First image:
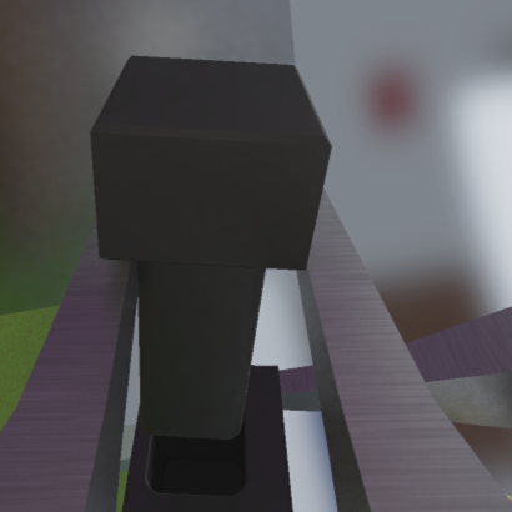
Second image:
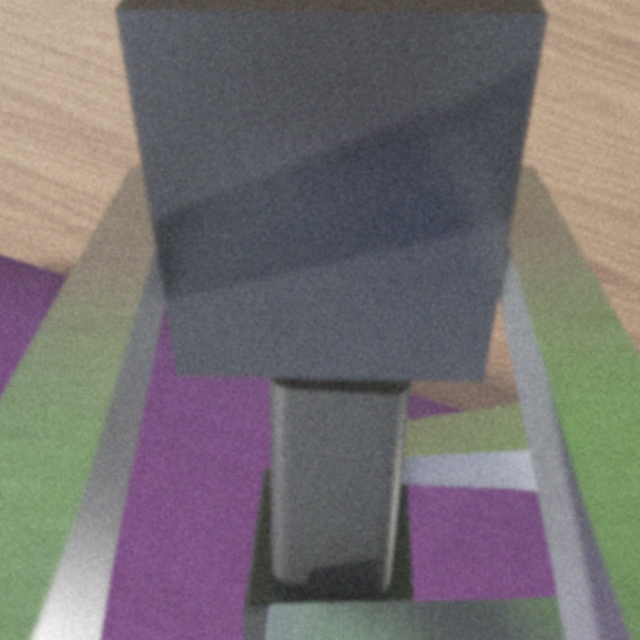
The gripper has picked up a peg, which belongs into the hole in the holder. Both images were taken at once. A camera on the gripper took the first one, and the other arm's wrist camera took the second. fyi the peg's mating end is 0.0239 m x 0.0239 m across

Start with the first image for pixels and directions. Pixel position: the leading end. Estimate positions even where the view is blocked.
(192, 390)
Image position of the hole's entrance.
(197, 442)
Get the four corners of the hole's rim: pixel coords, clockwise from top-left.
(157, 398), (243, 400), (245, 495), (144, 491)
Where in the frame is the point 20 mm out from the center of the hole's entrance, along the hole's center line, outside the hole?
(194, 397)
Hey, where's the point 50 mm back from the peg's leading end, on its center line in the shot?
(203, 231)
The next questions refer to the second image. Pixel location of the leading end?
(342, 340)
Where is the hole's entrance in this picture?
(357, 261)
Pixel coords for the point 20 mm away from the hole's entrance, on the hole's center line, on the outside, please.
(355, 346)
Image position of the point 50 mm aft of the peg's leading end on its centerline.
(333, 520)
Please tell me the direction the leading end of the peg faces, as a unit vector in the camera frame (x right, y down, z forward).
[0.03, -0.88, -0.48]
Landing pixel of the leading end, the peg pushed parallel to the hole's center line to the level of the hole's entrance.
(343, 259)
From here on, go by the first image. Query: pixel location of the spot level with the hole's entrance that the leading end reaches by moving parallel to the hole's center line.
(195, 434)
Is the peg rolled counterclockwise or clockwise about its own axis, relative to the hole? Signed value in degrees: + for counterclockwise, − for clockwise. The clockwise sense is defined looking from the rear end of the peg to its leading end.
+1
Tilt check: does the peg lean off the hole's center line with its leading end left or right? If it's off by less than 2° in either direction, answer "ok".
Left
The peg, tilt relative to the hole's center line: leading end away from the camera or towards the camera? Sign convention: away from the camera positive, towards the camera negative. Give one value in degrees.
-1
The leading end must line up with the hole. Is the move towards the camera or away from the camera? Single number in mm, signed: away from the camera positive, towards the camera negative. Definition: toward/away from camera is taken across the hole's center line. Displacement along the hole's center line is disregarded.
-2.3
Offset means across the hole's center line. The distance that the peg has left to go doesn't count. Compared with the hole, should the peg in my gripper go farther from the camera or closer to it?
It should go closer to the camera.
